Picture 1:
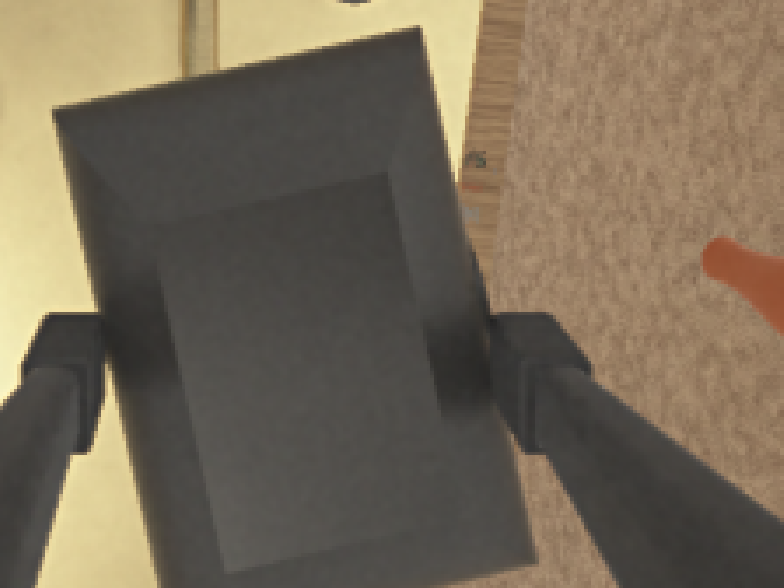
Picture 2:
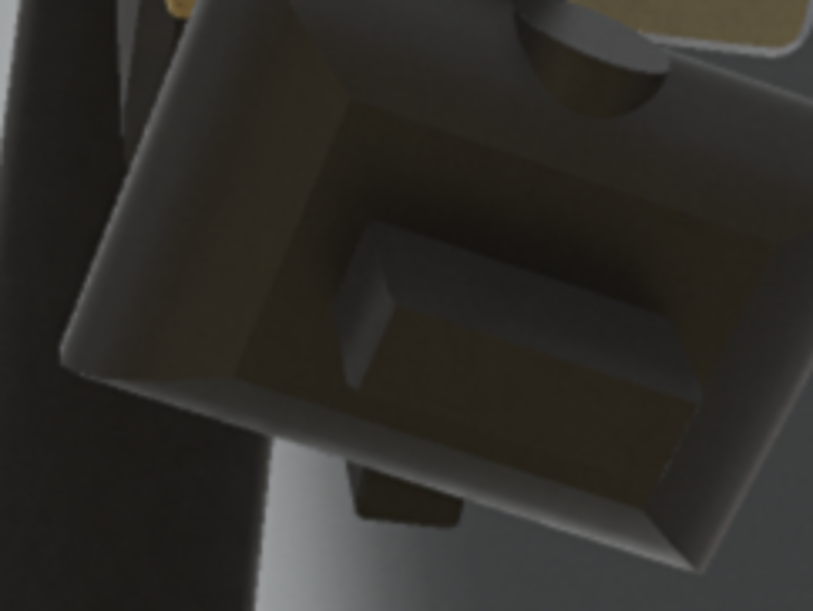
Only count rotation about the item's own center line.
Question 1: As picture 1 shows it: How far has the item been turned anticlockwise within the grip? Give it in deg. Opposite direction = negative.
12

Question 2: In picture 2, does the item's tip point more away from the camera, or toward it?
toward

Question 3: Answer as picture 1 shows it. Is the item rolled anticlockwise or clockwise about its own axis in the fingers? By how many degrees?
anticlockwise, 12°

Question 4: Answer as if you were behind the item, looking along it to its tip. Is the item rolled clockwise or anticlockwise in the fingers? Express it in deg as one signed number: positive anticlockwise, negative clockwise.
12

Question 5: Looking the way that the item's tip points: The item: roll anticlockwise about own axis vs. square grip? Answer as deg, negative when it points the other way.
12
